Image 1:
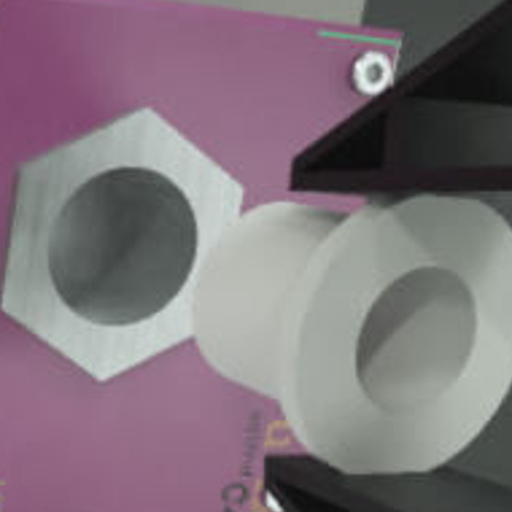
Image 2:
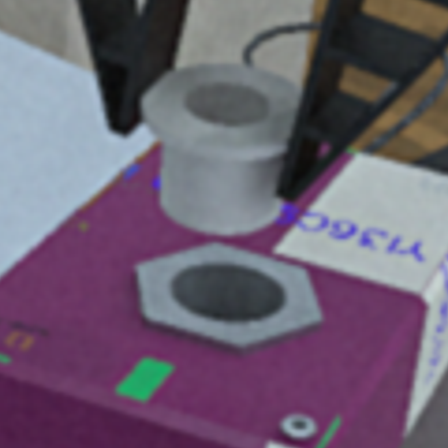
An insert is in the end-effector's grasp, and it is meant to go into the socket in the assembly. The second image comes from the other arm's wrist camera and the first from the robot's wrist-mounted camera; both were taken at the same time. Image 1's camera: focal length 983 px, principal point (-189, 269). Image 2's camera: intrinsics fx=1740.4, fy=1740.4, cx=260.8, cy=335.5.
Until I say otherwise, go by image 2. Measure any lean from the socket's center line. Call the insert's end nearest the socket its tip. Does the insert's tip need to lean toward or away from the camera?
It needs to lean toward the camera.
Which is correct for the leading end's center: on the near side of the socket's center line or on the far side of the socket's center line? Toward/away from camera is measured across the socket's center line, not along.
near side
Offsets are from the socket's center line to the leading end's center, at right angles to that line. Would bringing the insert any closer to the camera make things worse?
Yes
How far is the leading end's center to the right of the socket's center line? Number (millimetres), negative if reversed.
-2.6
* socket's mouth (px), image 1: (123, 247)
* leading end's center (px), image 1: (270, 294)
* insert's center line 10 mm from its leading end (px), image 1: (352, 320)
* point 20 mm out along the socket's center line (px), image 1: (228, 286)
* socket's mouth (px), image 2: (228, 291)
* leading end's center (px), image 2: (221, 200)
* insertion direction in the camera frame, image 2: [-0.11, 0.85, 0.52]
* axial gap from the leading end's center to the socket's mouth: 18.7 mm
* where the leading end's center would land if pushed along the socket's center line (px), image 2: (209, 306)
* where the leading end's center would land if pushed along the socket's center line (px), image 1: (167, 257)
